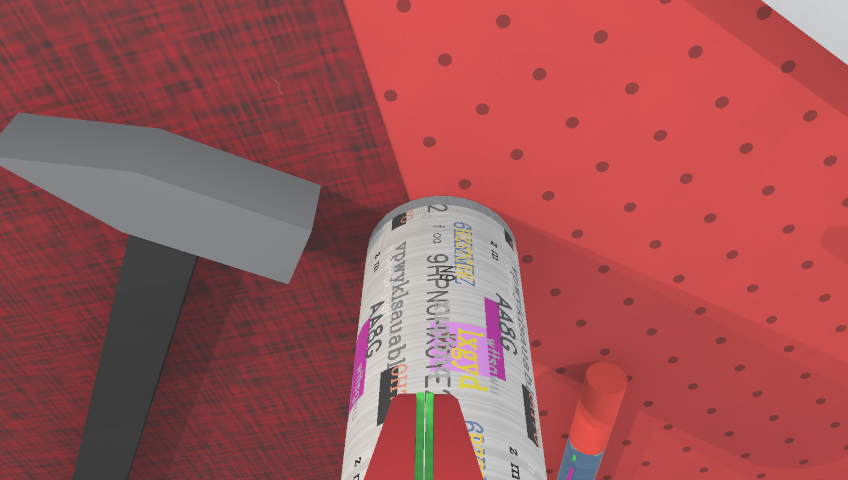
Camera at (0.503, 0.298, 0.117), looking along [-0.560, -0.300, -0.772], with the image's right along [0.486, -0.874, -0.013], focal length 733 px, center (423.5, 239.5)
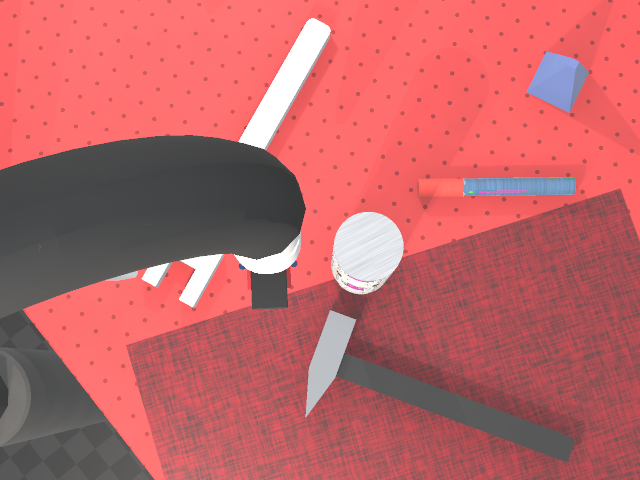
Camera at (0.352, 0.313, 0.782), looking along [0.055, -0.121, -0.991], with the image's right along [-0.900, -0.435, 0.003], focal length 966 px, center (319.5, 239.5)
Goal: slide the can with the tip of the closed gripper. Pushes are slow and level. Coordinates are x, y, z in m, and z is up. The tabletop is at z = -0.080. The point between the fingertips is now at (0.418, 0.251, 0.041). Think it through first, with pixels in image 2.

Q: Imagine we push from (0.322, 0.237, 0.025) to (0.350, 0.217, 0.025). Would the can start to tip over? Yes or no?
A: Center of mass: (364, 256)
Path: (392, 298) to (371, 260)
The push is 0.105 m up, and the edge of the base is 0.026 m past the center of mass.
Tipping takes table friction over about 0.2, and most tables have more.
Answer: Yes
